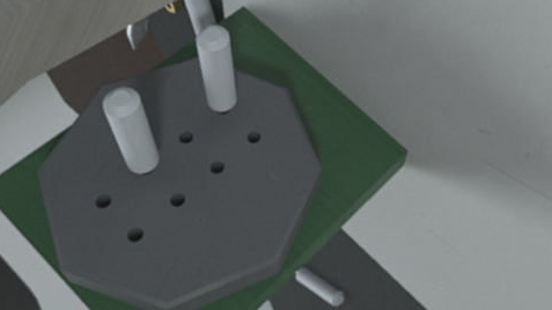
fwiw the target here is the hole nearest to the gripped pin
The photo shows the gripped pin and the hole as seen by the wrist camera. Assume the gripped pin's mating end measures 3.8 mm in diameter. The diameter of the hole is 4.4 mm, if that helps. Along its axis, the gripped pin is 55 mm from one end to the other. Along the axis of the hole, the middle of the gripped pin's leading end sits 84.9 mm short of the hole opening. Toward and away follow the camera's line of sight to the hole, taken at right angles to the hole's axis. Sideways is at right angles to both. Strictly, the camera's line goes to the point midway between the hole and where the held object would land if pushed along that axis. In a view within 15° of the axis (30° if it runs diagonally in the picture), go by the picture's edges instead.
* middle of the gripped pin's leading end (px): [135, 48]
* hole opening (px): [177, 200]
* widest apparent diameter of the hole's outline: 16 px
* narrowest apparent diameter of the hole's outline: 13 px
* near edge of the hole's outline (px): [179, 206]
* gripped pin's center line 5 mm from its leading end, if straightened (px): [131, 36]
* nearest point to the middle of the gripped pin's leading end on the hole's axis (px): [130, 52]
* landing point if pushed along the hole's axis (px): [180, 197]
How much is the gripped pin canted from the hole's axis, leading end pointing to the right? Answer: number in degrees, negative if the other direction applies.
-13.1
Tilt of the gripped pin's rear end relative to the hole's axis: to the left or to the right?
right
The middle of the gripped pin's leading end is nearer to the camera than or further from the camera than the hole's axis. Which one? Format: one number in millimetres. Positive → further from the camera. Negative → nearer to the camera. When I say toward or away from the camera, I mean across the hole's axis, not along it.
0.5
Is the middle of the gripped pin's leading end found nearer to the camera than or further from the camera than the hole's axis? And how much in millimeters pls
0.5 mm further
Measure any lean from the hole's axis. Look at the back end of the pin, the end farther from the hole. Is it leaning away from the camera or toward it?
Away
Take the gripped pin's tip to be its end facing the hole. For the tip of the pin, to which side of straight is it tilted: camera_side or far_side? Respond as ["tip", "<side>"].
["tip", "camera_side"]
